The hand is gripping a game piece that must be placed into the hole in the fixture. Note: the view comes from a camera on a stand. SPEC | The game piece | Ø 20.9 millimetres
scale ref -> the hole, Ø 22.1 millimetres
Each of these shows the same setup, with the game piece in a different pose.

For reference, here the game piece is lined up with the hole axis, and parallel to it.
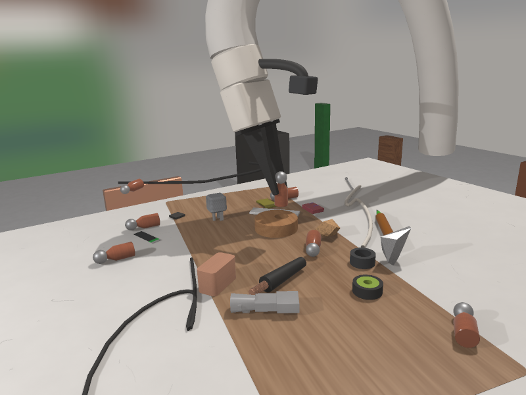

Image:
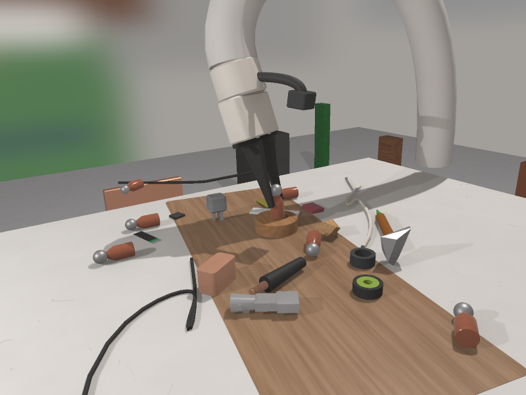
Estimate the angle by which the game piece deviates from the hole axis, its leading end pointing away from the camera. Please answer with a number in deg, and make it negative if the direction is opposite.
-1
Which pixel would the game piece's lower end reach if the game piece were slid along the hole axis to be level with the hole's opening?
[277, 217]
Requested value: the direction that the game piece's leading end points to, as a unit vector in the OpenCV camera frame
[0.07, 0.95, 0.31]

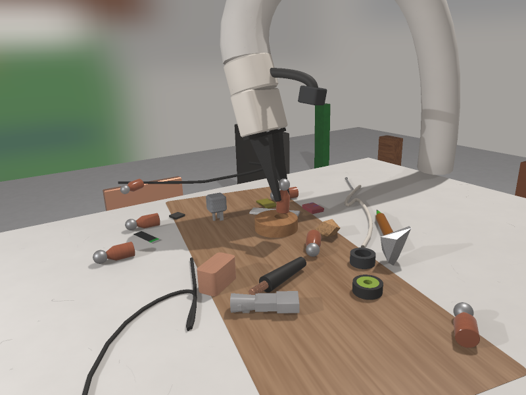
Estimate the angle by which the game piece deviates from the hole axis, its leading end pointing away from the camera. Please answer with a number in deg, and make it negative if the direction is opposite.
-2
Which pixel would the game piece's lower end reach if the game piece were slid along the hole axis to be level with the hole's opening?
[282, 214]
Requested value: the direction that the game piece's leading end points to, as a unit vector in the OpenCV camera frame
[-0.04, 0.95, 0.30]
